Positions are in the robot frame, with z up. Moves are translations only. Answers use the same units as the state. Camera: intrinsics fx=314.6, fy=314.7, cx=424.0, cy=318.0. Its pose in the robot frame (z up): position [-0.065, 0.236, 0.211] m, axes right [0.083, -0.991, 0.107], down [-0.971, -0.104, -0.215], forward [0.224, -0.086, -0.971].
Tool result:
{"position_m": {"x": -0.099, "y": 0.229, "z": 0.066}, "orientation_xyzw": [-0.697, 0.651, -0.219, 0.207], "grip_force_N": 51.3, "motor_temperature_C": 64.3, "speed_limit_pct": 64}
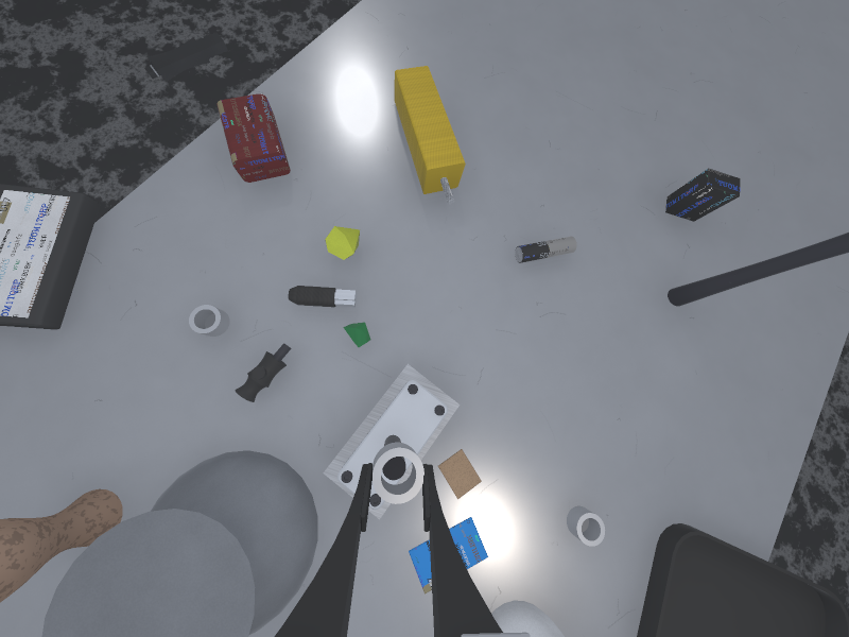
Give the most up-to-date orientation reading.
[-0.697, 0.651, -0.219, 0.207]
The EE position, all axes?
{"x": -0.099, "y": 0.229, "z": 0.066}
